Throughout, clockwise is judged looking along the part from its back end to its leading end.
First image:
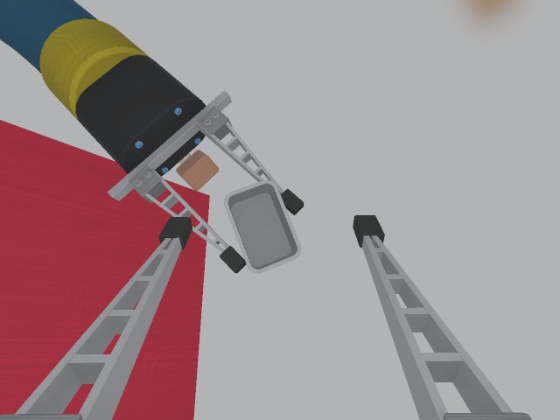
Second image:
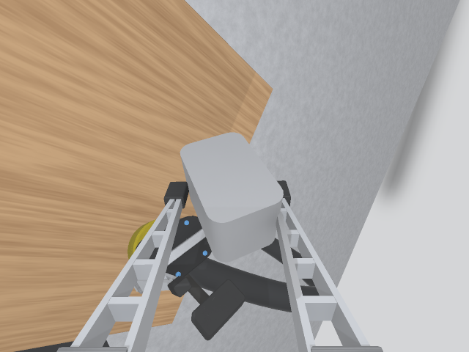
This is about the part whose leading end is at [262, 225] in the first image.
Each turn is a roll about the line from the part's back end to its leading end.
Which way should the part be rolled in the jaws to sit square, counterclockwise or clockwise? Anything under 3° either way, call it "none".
Clockwise
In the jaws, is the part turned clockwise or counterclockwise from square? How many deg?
Counterclockwise, 23.8°
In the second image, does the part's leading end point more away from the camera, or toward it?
Away
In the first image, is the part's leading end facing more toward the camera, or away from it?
Toward
